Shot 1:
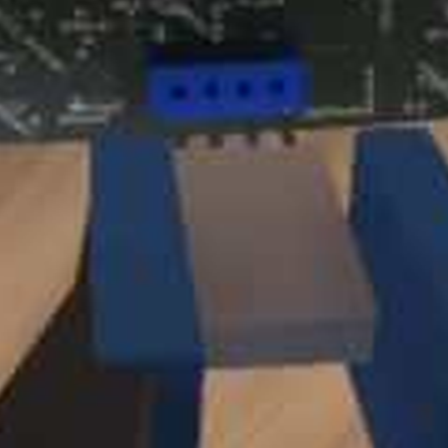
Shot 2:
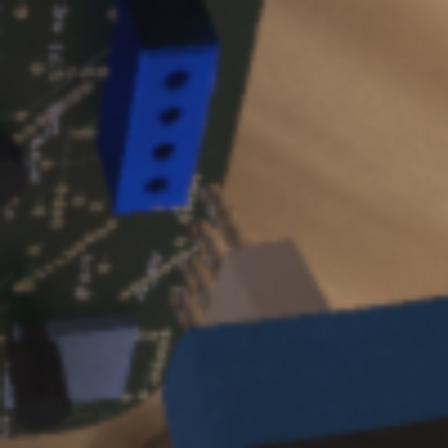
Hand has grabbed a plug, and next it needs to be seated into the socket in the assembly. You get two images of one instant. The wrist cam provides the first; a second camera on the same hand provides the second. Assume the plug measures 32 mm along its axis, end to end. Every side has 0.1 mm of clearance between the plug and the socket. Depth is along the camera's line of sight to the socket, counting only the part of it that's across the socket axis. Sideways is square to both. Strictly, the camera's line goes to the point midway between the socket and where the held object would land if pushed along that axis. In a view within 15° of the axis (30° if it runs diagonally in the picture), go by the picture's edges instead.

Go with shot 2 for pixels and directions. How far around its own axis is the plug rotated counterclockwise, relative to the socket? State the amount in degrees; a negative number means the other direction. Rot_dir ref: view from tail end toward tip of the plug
-2.4
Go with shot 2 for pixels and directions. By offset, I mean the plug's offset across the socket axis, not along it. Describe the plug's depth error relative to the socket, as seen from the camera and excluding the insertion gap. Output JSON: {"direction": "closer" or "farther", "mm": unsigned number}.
{"direction": "farther", "mm": 0.7}
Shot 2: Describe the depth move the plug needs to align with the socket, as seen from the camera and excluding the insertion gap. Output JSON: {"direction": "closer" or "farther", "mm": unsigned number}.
{"direction": "closer", "mm": 0.7}
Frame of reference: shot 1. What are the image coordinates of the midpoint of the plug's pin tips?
(231, 127)
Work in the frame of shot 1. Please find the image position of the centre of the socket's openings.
(228, 91)
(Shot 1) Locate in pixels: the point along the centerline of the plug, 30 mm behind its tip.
(275, 327)
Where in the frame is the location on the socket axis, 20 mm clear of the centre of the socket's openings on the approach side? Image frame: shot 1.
(253, 175)
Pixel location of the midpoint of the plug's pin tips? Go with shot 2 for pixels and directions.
(193, 245)
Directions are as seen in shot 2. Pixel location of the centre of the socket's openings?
(167, 135)
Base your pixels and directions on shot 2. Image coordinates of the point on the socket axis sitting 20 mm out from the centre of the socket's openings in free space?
(236, 350)
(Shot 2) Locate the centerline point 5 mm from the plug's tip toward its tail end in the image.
(220, 298)
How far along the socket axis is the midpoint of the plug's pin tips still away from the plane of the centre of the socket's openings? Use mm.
9.9 mm
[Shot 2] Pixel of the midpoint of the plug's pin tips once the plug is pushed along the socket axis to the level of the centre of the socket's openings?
(161, 145)
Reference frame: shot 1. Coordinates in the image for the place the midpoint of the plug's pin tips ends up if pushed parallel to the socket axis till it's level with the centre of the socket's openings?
(220, 88)
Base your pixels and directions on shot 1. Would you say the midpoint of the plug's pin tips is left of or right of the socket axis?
left
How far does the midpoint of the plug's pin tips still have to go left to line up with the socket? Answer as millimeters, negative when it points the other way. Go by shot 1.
-0.8
